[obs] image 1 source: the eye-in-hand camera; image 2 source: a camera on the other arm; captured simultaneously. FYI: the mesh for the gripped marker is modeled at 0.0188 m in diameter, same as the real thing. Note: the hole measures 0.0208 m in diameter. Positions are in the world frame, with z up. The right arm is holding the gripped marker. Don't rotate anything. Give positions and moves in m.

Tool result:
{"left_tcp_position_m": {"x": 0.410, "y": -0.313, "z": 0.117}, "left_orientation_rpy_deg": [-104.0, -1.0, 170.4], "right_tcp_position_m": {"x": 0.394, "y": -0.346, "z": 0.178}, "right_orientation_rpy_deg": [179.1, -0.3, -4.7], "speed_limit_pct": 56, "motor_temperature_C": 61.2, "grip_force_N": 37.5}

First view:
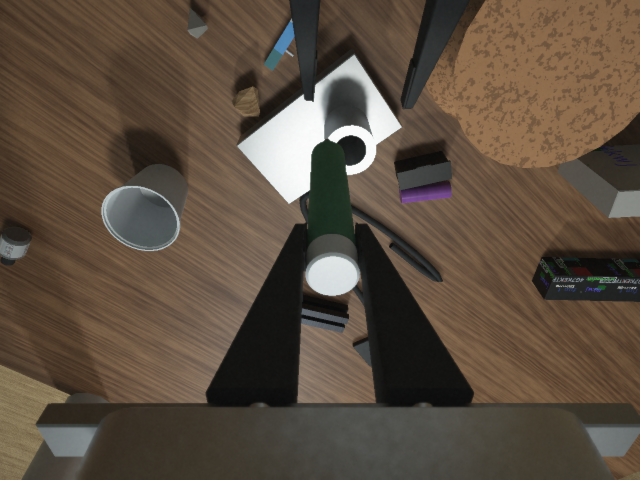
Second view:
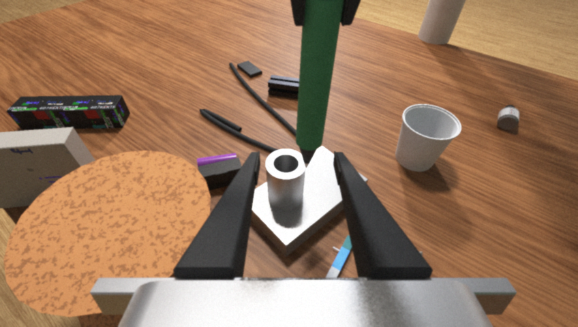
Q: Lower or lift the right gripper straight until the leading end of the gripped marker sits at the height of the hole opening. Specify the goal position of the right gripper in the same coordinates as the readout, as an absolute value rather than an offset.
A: {"x": 0.394, "y": -0.346, "z": 0.174}
